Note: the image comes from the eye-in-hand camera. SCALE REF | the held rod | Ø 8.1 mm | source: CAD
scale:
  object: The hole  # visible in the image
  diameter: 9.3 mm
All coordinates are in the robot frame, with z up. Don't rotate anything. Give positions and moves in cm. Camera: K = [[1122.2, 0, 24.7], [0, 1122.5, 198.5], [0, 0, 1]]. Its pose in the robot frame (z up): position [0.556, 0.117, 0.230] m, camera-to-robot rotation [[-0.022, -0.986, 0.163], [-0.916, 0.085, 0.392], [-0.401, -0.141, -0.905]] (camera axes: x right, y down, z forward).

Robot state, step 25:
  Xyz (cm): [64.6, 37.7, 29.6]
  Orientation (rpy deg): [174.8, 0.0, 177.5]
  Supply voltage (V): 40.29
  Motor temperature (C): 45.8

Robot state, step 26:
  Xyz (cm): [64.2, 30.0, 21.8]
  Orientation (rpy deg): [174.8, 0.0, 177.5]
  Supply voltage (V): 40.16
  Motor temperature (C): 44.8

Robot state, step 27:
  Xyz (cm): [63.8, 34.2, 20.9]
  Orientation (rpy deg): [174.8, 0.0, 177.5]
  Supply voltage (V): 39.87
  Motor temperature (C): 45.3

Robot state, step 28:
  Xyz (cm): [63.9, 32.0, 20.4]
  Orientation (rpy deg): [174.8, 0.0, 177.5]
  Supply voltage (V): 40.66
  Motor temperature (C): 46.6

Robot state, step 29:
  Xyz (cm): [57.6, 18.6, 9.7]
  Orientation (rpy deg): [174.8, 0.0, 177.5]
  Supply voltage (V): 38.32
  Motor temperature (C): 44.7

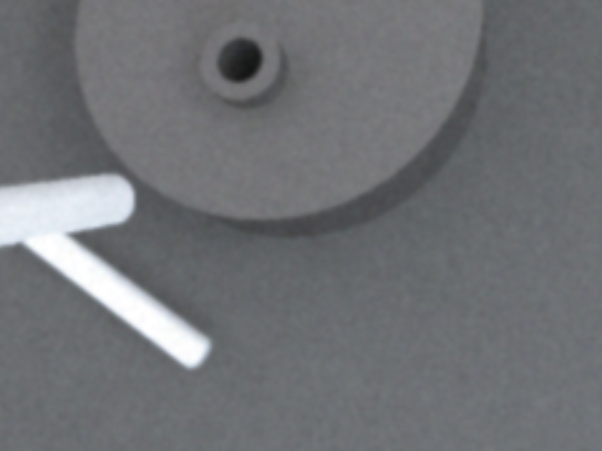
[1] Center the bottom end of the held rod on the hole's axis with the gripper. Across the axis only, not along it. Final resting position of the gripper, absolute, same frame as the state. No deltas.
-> [60.9, 17.2, 9.7]
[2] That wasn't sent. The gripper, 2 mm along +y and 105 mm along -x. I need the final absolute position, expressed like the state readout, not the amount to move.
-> [47.1, 18.8, 9.7]
